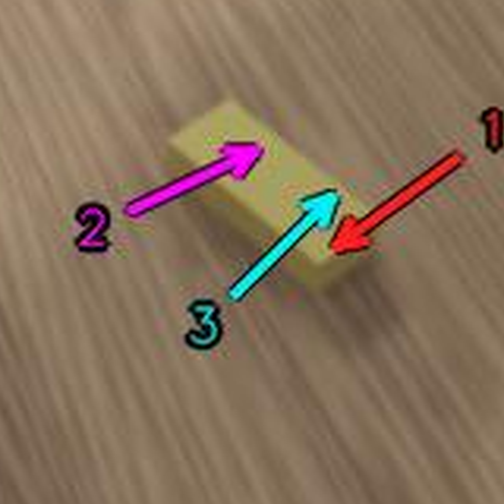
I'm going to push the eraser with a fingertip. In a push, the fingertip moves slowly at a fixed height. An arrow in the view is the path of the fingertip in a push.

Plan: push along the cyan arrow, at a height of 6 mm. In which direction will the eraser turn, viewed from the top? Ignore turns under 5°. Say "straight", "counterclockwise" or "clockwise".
counterclockwise
